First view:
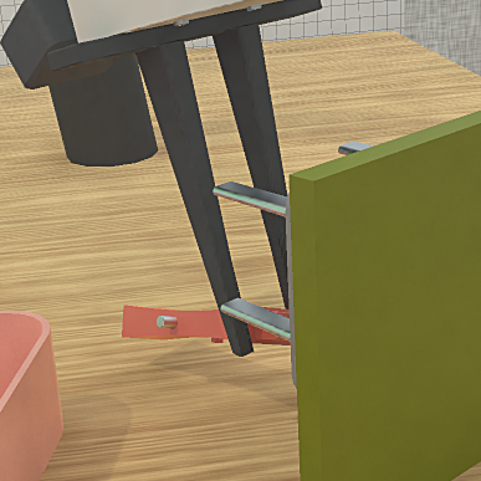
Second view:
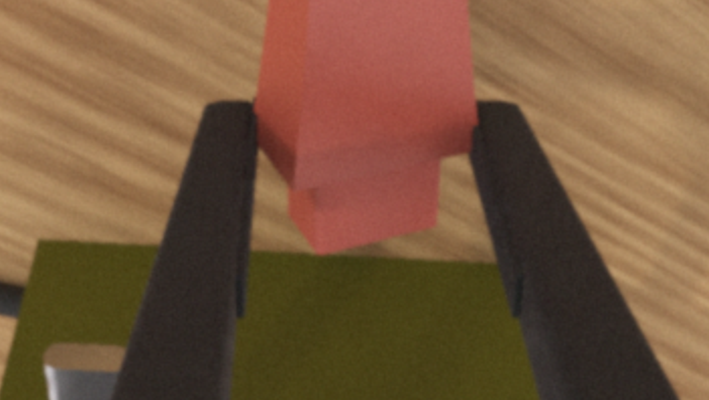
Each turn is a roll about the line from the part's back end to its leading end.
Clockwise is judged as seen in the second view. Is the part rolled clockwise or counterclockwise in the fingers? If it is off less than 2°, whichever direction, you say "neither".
Counterclockwise
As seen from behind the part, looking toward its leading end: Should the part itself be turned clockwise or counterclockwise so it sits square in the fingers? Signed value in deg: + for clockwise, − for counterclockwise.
22.7
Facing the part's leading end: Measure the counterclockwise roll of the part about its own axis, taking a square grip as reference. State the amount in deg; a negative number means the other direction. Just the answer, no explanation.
-22.7
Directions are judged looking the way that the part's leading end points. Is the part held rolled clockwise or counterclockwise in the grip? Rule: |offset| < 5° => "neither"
Counterclockwise
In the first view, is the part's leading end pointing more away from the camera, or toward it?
Toward
